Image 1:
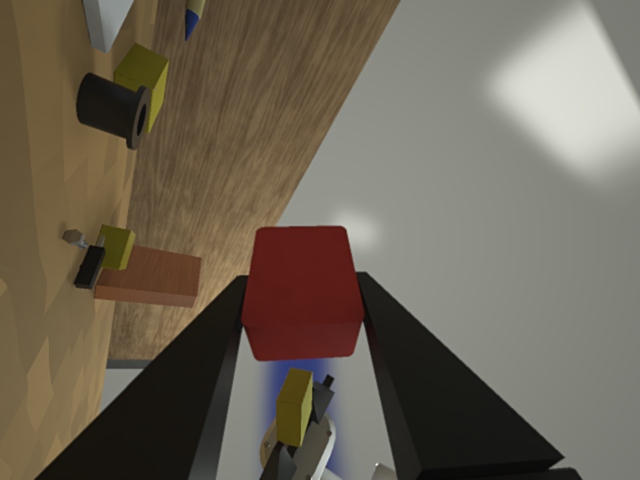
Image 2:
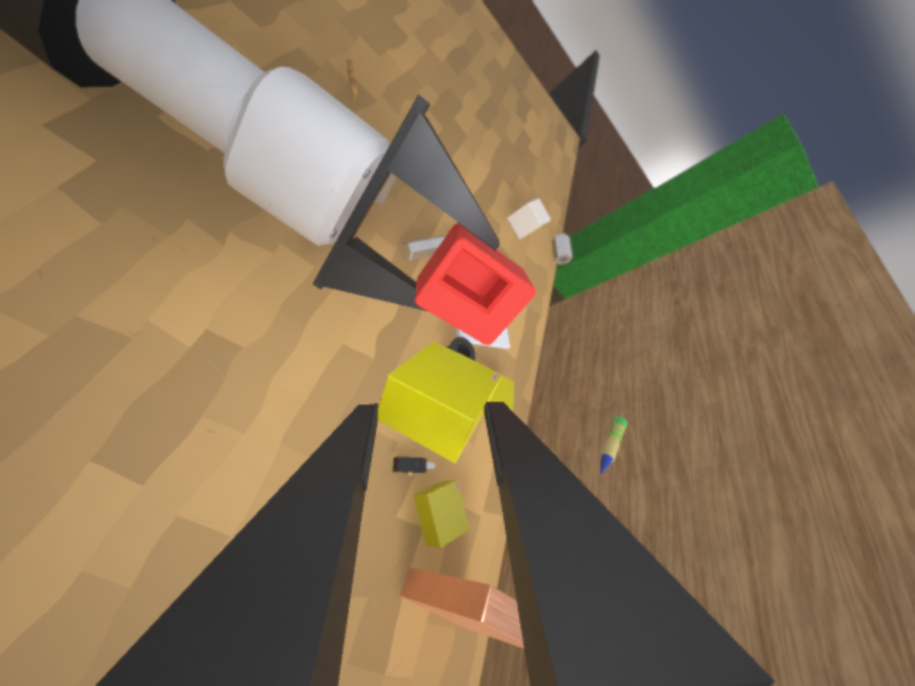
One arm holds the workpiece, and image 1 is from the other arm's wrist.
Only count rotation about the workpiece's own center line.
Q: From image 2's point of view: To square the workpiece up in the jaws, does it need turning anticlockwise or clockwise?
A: anticlockwise
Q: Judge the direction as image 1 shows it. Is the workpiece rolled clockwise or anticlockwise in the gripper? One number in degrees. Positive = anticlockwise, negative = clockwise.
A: 20
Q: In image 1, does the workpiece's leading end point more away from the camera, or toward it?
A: toward
